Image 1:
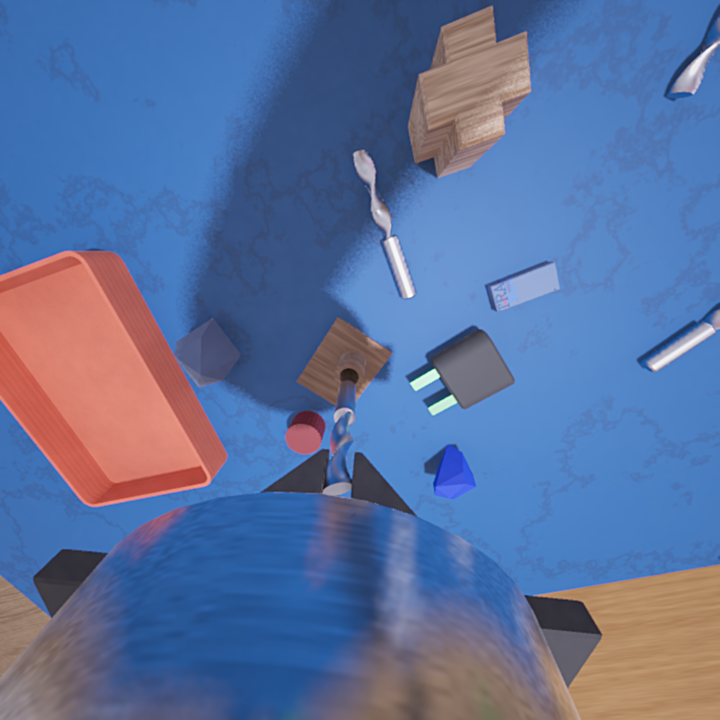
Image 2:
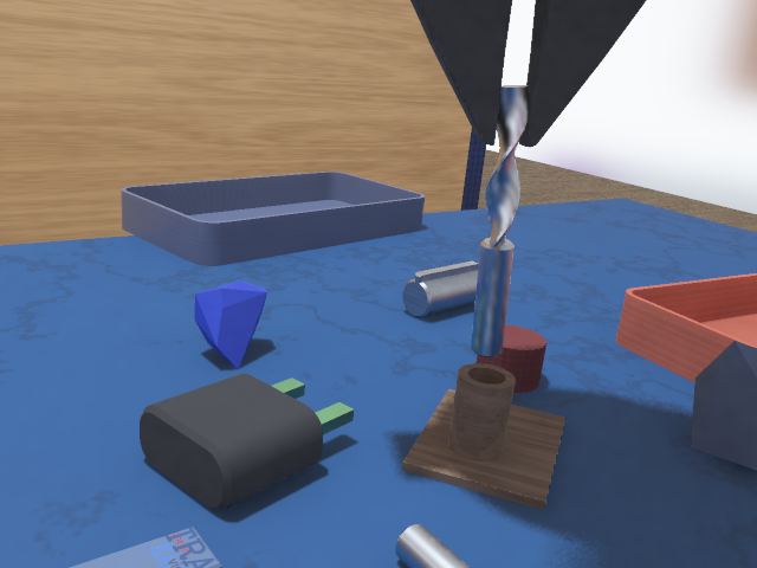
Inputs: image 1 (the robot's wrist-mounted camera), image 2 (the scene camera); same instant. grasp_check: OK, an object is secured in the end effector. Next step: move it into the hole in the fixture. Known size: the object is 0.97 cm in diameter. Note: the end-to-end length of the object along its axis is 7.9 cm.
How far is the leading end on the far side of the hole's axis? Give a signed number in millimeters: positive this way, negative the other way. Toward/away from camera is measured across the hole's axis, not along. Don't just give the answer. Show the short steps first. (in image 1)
Image 1: leading end at [347, 387], hole at [349, 377]
Image 2: leading end at [486, 351], hole at [486, 375]
Let g be the gap along the axis, d the offset away from image 1's camera, and s the offset to the right in image 1
s ≈ 0.5 mm
In image 1 it looks 6.0 mm out along the axis: 0.42 g + 0.91 d = 6.0
In image 2 it looks 7.2 mm out along the axis: 0.91 g + 0.4 d - 0.08 s = 7.2
Solving: g = 6.3 mm, d = 3.7 mm
Answer: 3.7

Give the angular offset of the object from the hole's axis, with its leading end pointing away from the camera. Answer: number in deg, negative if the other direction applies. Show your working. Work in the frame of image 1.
If it were straight, the object would be seen about 27° from end-on
It's seen about 23° from end-on
Its tail end leans 27 - 23 = 4° toward the camera, so its leading end points away from the camera
Answer: 4

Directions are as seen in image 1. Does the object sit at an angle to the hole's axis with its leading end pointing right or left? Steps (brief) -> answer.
Leading end at [347, 387]
50 mm back along its center line: [342, 436]
If it were straight, that would be at [333, 441]
The difference has a component of 7.0 px right
At about 2.44 px/mm, that's 7.0 / 2.44 = 2.9 mm
Its tail end leans asin(2.9 / 50) = 3° that way, so its leading end points left
Answer: Left

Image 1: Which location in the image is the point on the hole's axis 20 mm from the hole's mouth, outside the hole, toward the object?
[345, 392]

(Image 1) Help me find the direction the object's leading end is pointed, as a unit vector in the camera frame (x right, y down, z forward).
[0.00, -0.31, 0.95]

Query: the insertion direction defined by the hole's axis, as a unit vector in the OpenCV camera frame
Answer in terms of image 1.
[0.07, -0.36, 0.93]

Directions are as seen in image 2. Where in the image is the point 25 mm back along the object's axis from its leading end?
[494, 276]

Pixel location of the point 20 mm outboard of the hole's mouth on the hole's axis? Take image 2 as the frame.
[496, 314]

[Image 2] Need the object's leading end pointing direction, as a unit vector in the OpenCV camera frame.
[-0.04, 0.92, 0.38]

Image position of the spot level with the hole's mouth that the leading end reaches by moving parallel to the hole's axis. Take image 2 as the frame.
[483, 370]

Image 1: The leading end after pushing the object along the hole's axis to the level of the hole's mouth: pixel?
[348, 382]
